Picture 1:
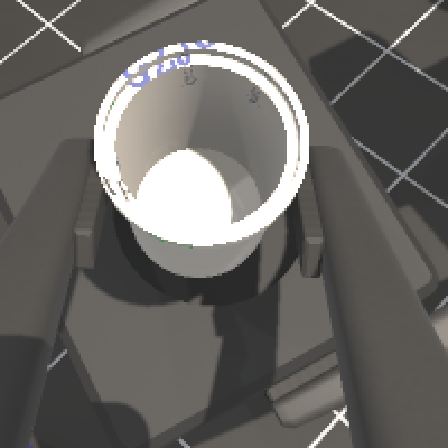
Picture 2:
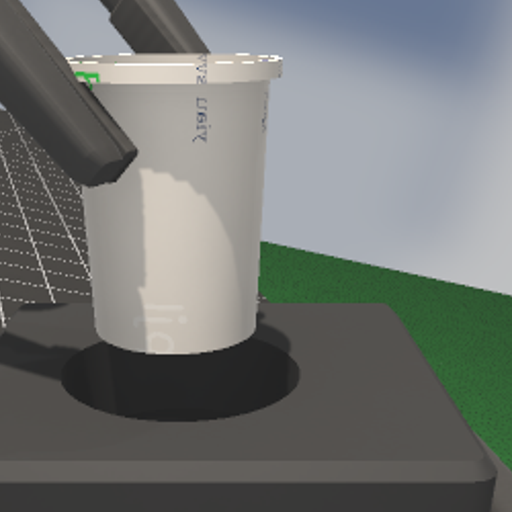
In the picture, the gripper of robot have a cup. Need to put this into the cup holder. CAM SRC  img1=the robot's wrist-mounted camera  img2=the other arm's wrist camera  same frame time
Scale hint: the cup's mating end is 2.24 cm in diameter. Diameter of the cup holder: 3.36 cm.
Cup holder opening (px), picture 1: (211, 206)
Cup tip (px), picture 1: (198, 209)
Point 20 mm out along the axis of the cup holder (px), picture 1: (213, 171)
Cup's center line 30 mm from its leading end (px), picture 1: (200, 150)
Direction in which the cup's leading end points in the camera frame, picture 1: [0.01, 0.36, 0.93]
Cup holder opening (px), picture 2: (180, 369)
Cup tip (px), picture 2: (176, 325)
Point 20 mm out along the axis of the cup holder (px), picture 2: (178, 227)
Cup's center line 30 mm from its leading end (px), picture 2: (171, 98)
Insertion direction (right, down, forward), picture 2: [0.00, 0.90, 0.43]
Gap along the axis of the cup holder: 5.6 mm
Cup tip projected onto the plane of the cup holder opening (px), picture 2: (176, 361)
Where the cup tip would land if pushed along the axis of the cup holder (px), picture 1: (198, 218)
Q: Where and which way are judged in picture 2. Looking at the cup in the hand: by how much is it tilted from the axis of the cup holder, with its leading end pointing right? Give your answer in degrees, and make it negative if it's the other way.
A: 0
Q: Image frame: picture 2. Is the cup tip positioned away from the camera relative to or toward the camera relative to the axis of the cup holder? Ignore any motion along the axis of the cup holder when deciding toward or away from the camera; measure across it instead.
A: Away
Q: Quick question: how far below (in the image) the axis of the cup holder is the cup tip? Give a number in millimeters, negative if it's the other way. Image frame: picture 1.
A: 1.9
